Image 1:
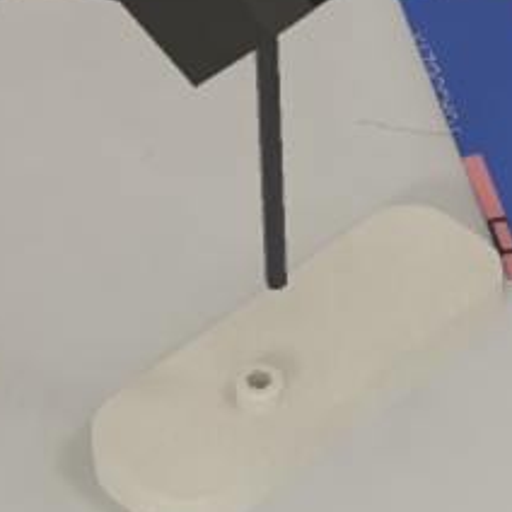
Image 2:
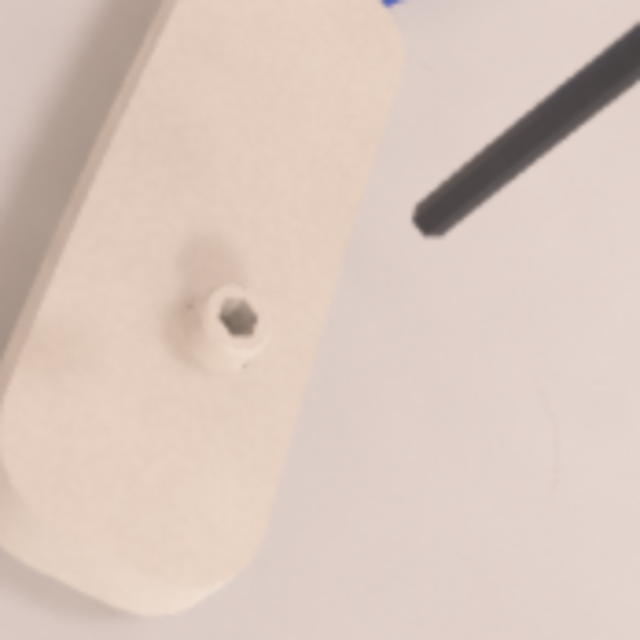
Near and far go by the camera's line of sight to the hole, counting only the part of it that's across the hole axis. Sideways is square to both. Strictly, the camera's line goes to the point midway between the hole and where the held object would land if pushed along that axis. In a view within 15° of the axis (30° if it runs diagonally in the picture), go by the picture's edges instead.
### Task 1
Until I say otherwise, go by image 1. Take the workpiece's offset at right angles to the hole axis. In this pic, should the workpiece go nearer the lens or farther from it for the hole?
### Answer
Farther

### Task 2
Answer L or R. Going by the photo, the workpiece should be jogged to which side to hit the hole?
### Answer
L
